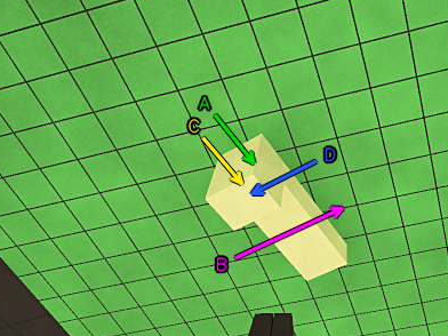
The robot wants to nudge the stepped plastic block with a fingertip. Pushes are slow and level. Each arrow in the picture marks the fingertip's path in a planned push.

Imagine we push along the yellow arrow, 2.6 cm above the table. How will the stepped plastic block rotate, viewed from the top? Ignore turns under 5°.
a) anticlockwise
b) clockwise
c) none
c
